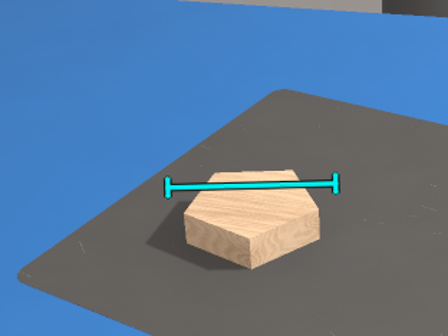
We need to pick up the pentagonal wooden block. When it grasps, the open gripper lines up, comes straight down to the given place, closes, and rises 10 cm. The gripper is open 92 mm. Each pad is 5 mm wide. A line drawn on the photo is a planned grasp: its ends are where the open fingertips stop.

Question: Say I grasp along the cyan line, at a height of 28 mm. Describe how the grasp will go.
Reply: The fingers miss it, and close on air.
